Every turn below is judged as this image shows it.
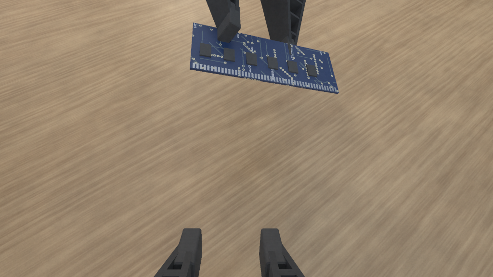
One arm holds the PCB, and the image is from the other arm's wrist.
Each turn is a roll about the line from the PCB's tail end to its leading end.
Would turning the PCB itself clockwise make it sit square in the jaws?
Yes
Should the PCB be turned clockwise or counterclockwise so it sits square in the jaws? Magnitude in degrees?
18° clockwise
